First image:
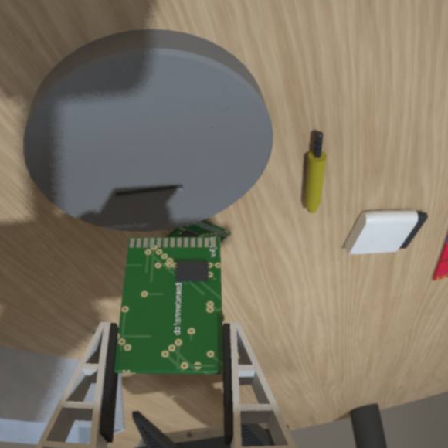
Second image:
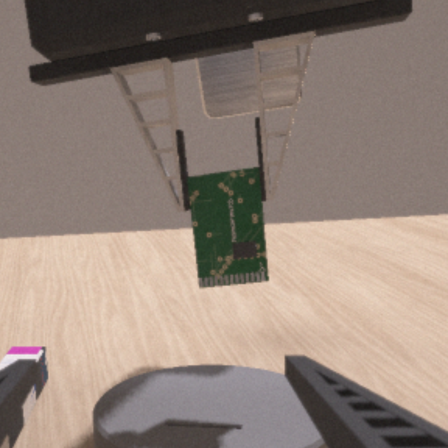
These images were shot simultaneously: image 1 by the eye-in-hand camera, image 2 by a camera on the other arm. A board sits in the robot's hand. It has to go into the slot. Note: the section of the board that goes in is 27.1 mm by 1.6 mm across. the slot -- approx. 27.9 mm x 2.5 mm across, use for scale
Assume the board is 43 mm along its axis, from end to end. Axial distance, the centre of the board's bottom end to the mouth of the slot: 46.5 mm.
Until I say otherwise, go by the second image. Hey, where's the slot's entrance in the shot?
(203, 425)
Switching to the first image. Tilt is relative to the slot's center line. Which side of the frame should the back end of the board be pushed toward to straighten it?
Right
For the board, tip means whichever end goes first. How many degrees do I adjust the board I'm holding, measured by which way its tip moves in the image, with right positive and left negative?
-7°
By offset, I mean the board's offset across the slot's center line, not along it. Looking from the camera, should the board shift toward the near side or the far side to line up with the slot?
Far side
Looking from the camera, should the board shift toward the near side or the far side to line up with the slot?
Far side
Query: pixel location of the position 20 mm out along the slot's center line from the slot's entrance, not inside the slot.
(150, 229)
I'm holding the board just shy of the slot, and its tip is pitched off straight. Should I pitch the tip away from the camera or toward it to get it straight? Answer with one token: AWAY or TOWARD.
TOWARD
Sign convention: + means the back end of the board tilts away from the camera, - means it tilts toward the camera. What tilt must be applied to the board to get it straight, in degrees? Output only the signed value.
+5
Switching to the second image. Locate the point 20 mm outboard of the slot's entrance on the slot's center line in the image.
(203, 375)
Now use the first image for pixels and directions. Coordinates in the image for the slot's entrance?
(148, 191)
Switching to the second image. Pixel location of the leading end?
(233, 284)
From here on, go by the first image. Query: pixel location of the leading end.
(174, 238)
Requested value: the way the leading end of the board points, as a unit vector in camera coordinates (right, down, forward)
[0.00, -0.83, 0.55]
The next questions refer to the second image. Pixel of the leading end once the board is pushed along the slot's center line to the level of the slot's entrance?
(231, 395)
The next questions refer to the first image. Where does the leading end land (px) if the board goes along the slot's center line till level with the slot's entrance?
(164, 135)
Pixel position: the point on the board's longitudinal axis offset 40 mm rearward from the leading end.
(169, 362)
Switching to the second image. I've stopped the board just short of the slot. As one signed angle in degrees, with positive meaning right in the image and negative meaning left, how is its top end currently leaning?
-6°
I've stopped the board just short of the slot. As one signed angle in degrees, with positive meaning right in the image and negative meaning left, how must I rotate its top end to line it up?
6°
